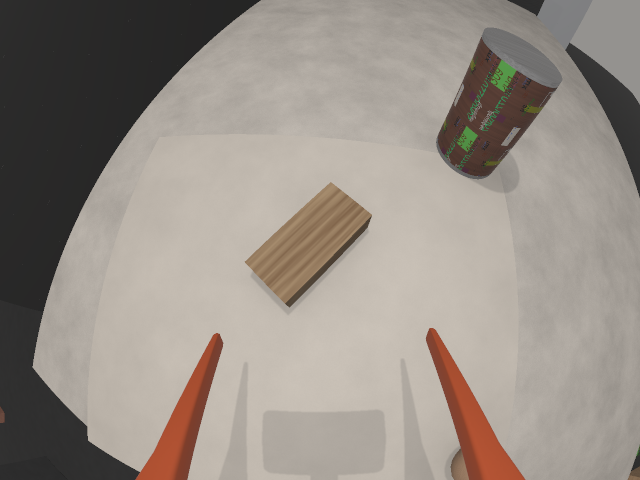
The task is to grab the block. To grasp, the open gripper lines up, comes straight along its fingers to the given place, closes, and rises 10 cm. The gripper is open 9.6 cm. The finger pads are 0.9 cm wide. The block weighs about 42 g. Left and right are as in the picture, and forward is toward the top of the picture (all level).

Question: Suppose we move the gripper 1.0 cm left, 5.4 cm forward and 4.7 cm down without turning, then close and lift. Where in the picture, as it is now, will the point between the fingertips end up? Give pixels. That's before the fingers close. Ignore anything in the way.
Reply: (309, 257)

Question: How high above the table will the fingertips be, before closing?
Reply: 1.6 cm

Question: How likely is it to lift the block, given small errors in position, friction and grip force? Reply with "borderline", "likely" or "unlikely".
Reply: likely

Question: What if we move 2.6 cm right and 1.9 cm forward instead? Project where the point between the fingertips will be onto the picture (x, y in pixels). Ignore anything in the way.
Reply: (380, 297)

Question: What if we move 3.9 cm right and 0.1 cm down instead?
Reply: (407, 337)

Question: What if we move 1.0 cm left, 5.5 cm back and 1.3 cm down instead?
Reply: (304, 444)
